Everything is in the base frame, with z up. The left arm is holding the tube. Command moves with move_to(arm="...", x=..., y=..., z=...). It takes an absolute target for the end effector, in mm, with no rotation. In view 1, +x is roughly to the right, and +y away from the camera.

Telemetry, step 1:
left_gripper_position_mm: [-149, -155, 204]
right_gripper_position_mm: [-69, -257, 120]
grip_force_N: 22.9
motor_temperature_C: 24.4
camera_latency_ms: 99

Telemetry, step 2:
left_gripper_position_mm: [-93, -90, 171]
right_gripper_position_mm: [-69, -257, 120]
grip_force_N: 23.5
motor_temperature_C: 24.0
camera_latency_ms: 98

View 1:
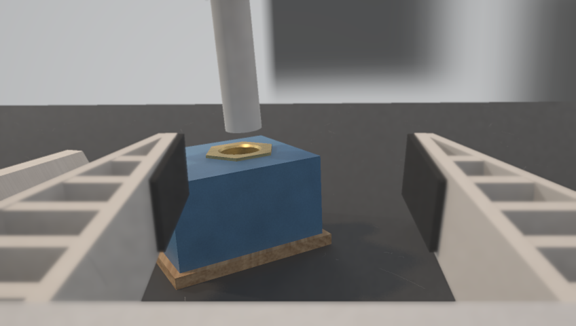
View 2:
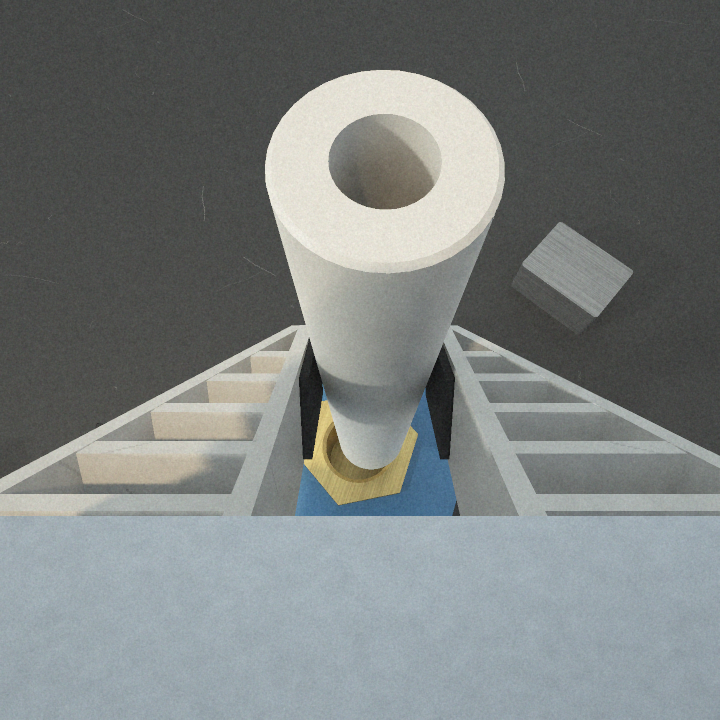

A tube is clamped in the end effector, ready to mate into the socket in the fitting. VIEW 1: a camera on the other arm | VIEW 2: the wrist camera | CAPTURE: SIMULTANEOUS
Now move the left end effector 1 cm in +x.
move_to(arm="left", x=-83, y=-90, z=171)
